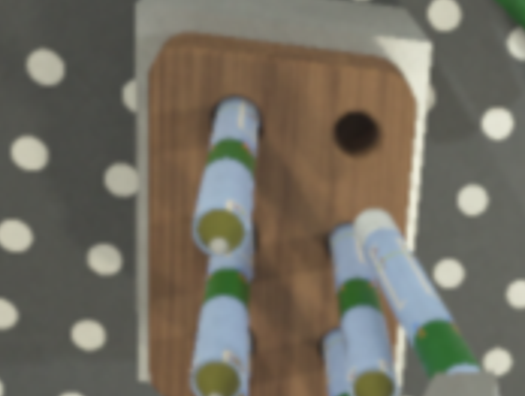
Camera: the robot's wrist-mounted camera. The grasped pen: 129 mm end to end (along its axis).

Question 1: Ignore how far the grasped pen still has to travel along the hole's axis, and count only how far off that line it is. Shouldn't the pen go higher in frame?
Yes

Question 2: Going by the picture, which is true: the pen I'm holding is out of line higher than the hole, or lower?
lower

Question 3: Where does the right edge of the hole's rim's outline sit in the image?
[380, 134]

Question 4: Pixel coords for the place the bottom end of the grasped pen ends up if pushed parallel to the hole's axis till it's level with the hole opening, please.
[366, 198]

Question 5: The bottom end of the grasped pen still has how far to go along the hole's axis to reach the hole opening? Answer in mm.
Hard to tell when looking along the axis: probably 21 to 54 mm. A look from the side would help.

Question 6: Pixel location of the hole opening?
[356, 135]

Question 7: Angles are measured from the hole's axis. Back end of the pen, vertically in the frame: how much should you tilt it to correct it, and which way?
5°, up

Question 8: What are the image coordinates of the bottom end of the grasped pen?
[373, 227]

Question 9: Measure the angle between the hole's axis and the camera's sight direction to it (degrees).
12

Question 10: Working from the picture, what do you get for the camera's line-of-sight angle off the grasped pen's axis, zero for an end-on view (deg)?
23

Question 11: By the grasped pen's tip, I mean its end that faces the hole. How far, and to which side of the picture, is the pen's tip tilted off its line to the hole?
7° to the left

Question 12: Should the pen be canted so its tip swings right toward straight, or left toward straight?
Right

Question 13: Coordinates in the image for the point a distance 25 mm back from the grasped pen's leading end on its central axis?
[395, 267]

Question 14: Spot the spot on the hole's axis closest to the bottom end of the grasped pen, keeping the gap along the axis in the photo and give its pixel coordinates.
[363, 159]
